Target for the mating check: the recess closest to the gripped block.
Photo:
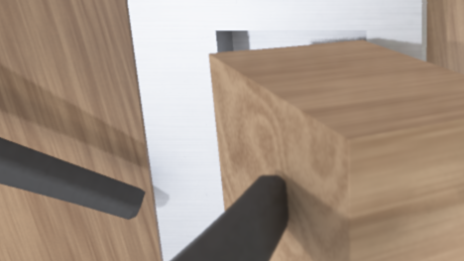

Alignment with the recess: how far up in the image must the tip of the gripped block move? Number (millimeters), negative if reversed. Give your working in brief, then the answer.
Tip at (294, 124), recess at (295, 105)
Gap along the axis ≈ 22.6 mm
Pushed straight in, it lands at (305, 110)
Its miss has a component of 4.9 px down in the image
Scale that way ≈ 2.94 px/mm
Offset = 4.9 / 2.94 = 1.7 mm
Final answer: +1.7
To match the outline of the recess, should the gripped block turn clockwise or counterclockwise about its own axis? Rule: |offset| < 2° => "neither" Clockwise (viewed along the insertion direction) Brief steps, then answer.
Across its tip, its midline runs from (290, 46) to (297, 195)
Matched to the recess, that would run from (290, 46) to (297, 195)
So it's rolled about 0°
Final answer: neither
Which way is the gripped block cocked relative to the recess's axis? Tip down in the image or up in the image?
Up
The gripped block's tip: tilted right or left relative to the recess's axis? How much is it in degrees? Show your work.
Tip at (294, 124)
50 mm back along its center line: (378, 181)
If it were straight, that would be at (255, 173)
The difference has a component of 117.4 px right
At about 4.3 px/mm, that's 117.4 / 4.3 = 27.3 mm
Its tail end leans asin(27.3 / 50) = 33° that way, so its tip points left
Final answer: 33° left
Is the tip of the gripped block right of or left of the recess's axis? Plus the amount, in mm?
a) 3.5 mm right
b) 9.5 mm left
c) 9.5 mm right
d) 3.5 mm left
a
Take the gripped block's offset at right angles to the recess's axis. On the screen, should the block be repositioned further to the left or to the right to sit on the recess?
It should be repositioned further to the left.
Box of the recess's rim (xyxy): [215, 30, 369, 174]
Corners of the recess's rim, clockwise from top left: (215, 30), (366, 30), (369, 174), (228, 174)
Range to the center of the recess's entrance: 21.0 cm
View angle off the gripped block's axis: 29°
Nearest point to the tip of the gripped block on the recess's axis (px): (282, 119)
